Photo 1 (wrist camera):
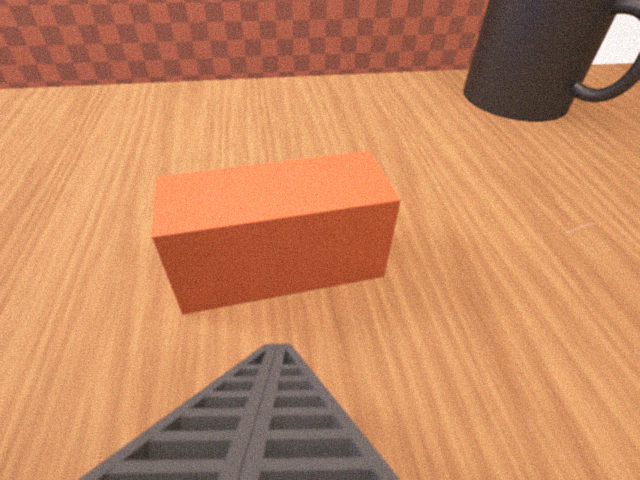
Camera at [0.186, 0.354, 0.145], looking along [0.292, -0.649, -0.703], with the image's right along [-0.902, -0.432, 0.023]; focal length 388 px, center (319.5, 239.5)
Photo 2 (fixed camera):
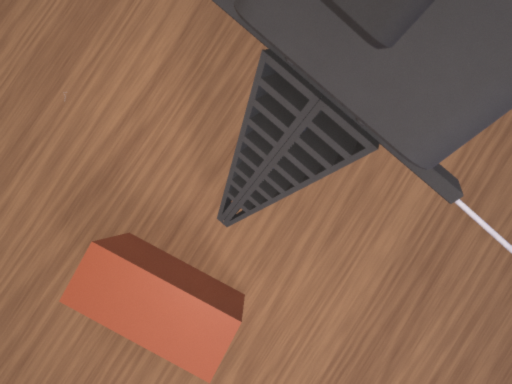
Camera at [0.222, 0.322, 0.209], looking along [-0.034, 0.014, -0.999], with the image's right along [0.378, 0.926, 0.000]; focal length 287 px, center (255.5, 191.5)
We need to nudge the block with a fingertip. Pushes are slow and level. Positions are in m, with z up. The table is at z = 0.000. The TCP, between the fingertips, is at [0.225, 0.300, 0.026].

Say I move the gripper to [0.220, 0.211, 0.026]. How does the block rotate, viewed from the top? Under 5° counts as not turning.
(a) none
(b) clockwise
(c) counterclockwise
c
